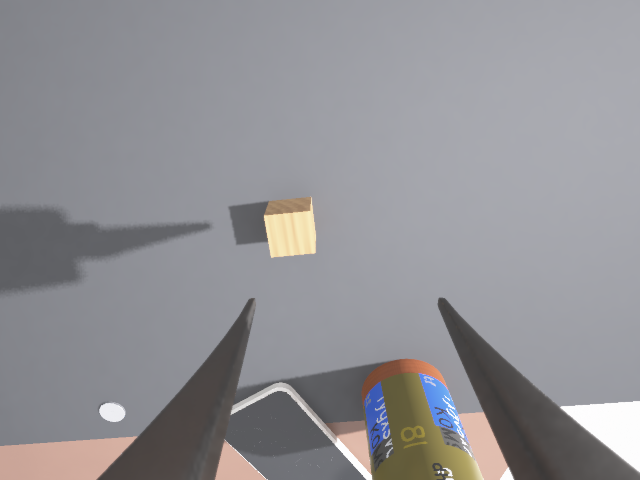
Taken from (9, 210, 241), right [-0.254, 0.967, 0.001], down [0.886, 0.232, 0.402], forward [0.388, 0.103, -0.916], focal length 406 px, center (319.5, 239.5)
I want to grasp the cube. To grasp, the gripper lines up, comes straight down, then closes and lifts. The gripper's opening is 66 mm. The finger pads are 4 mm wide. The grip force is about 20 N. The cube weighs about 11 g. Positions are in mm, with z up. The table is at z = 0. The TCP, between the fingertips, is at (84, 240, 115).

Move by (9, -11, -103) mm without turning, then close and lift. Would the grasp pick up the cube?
Yes.

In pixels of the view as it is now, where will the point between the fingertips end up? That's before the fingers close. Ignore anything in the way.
(313, 216)

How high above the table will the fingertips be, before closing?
13 mm
